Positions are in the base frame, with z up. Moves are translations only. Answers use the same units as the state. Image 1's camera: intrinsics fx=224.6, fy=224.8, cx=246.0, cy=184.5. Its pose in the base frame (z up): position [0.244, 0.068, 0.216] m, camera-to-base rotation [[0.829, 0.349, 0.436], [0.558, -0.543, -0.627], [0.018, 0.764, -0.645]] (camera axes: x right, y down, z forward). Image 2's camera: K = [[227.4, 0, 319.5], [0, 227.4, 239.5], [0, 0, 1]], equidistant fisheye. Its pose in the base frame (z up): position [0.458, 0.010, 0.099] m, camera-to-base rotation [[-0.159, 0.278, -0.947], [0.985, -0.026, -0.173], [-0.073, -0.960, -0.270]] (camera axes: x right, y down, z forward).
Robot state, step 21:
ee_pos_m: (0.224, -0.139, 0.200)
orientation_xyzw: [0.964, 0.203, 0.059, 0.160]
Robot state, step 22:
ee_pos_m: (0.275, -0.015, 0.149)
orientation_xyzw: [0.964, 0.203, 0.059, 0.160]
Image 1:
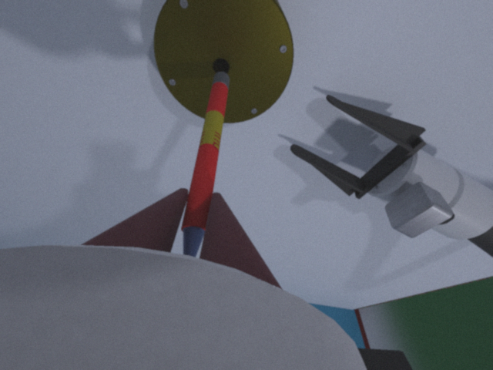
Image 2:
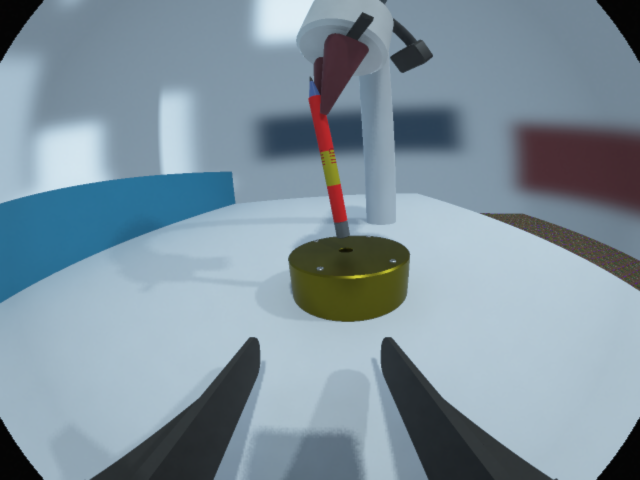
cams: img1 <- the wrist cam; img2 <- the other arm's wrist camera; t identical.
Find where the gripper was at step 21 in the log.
(0.224, -0.139, 0.200)
